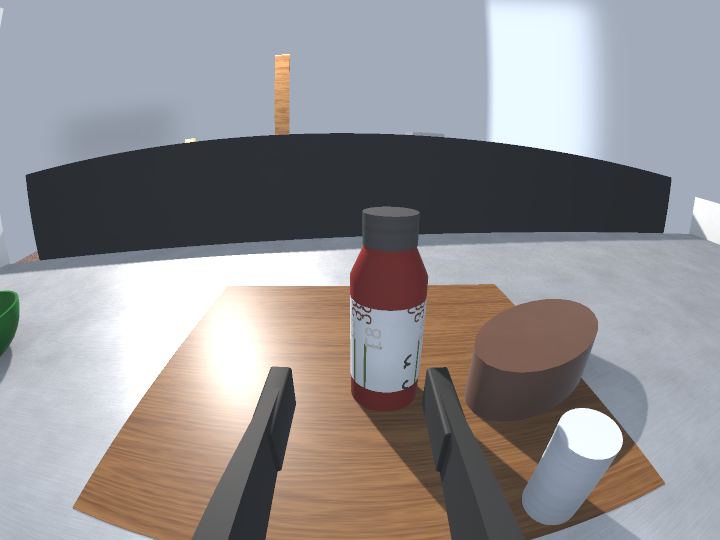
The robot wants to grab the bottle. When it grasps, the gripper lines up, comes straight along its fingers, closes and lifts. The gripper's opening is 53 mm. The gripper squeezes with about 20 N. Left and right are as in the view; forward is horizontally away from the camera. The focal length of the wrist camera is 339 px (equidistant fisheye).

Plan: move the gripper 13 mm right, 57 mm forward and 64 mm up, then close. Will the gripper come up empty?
No
